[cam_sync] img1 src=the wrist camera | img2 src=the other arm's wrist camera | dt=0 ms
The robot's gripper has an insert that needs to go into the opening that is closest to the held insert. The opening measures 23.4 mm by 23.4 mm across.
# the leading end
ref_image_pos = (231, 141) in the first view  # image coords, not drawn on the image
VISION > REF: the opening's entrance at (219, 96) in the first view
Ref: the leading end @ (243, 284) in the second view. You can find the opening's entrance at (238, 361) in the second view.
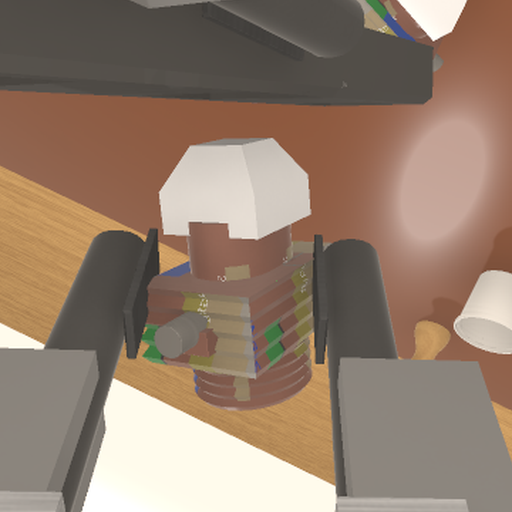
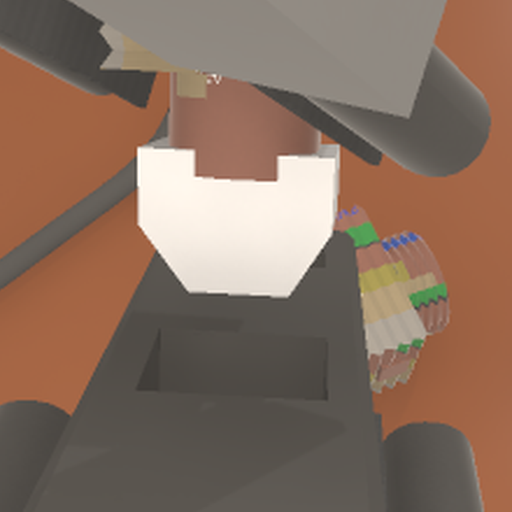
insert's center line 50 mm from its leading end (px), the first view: (252, 361)
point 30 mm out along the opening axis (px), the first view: (223, 240)
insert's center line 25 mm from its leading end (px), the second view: (248, 88)
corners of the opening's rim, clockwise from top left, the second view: (160, 327), (326, 337), (327, 400), (135, 390)
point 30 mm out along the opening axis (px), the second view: (246, 131)
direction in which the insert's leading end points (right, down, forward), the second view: [-0.06, 0.96, 0.28]
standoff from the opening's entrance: 9.3 mm
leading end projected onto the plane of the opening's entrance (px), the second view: (241, 351)
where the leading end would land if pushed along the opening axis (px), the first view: (230, 97)
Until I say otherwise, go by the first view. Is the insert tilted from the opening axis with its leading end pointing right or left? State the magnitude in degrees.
left, 4 degrees
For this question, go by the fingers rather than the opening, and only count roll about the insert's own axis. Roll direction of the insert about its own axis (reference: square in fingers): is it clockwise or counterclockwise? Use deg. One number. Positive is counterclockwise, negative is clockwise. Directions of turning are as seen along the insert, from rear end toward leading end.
+29
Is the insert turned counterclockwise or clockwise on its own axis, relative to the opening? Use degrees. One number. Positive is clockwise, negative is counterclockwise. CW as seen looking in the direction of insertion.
+3
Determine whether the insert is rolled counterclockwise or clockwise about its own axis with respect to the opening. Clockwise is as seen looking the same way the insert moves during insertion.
clockwise
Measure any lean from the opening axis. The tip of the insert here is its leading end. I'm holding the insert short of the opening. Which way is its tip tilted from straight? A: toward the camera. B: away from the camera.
A
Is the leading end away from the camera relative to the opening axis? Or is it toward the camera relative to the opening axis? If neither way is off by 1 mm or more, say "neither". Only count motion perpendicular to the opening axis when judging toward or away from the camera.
away
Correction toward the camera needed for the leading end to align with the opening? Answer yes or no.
yes
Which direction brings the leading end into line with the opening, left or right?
left
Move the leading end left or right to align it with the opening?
left
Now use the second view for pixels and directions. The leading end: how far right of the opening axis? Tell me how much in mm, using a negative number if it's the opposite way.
+0.3
